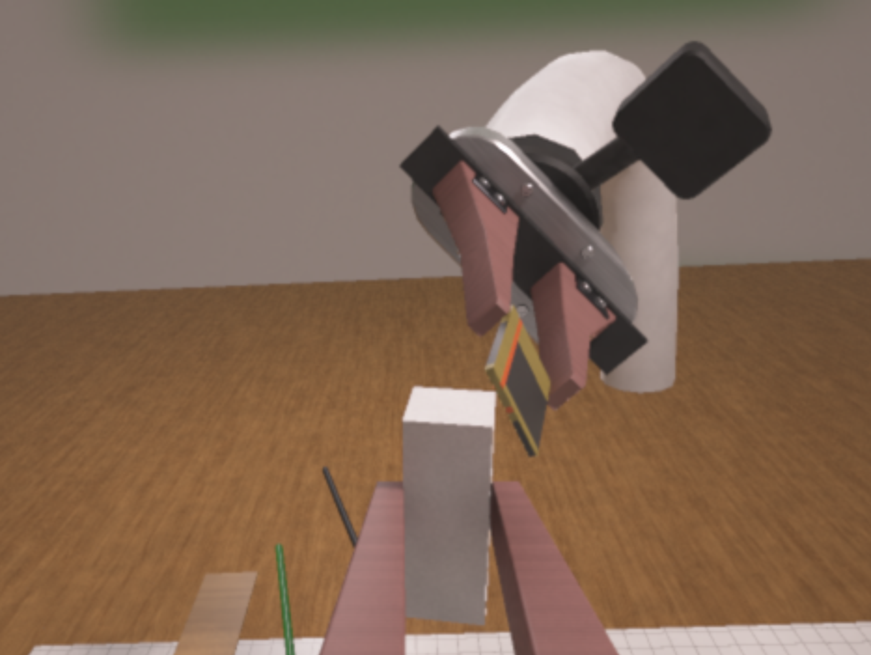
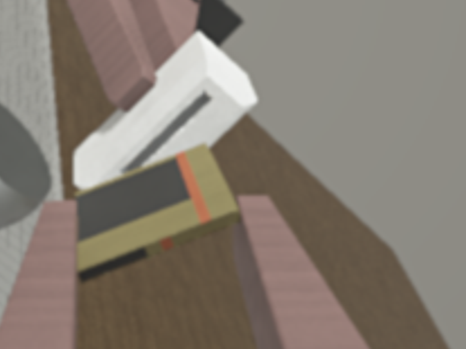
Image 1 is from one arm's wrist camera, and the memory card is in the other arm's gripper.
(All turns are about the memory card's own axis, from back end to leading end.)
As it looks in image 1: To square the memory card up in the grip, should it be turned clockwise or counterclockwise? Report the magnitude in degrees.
counterclockwise, 20.1°
